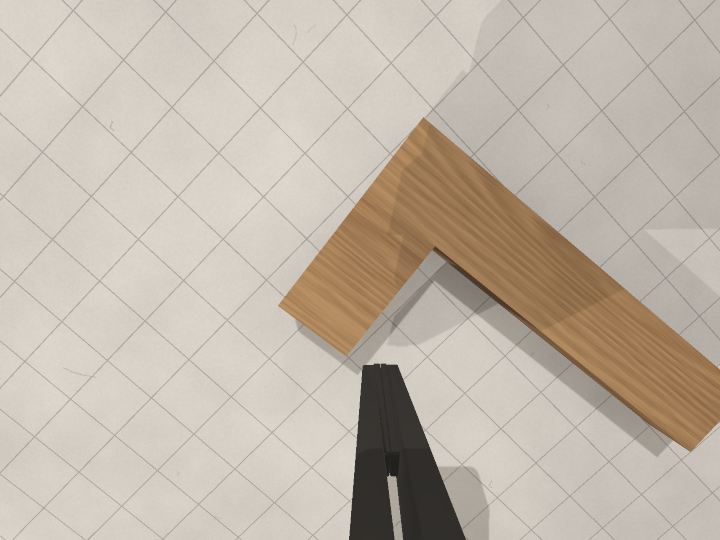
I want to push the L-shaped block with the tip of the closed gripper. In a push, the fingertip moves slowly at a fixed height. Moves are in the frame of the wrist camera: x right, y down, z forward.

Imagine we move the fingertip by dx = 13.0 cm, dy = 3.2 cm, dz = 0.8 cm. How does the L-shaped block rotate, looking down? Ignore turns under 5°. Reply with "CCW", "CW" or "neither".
neither

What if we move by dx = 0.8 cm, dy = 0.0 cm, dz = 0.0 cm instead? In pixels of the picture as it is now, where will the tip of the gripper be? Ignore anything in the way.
(401, 373)

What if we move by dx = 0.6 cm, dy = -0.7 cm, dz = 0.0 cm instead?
(396, 353)
